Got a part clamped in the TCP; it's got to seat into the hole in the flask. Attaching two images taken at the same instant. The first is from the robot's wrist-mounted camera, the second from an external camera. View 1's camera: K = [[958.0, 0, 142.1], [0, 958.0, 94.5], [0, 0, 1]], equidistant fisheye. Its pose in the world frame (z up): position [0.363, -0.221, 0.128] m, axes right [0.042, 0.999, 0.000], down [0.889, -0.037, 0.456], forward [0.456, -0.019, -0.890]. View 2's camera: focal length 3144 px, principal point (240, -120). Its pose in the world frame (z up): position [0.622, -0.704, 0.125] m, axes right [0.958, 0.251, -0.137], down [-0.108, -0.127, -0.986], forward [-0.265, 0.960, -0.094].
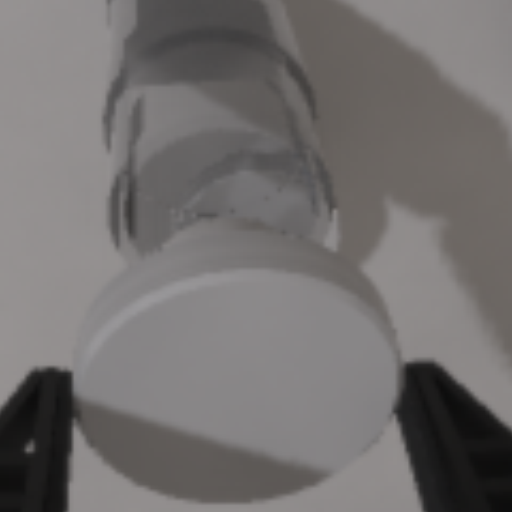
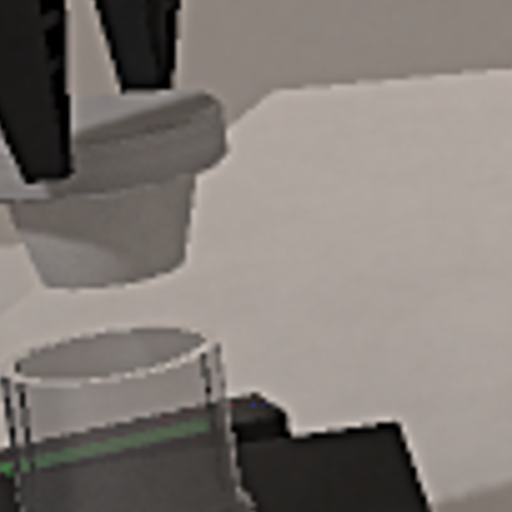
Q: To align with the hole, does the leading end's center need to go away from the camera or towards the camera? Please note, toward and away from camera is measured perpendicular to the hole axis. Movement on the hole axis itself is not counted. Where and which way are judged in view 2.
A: Away
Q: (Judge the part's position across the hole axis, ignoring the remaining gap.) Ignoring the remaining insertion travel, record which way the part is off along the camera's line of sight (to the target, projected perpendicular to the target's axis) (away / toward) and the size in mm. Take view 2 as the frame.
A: Toward, 1.2 mm
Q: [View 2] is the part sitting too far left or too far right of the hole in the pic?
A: too far right
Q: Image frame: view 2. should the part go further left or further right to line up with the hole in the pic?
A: further left
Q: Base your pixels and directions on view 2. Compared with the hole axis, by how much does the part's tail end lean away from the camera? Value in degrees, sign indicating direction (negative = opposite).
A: 0
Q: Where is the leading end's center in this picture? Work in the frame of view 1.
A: (226, 281)
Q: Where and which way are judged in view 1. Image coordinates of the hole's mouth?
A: (221, 213)
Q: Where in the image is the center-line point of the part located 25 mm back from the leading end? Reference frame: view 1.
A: (239, 396)
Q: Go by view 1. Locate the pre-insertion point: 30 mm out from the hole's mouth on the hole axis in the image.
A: (236, 335)
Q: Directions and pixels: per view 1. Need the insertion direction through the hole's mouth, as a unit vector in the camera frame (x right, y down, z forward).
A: [0.00, -0.46, 0.89]
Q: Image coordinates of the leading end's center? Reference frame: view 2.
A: (112, 270)
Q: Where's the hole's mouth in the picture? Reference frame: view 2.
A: (109, 353)
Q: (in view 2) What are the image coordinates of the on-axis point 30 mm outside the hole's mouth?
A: (83, 181)
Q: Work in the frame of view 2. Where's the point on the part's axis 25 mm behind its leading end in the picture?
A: (91, 126)
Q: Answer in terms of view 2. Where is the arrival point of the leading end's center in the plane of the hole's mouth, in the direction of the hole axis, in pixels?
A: (124, 352)
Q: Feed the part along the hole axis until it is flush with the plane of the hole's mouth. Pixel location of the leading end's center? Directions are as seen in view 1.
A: (220, 228)
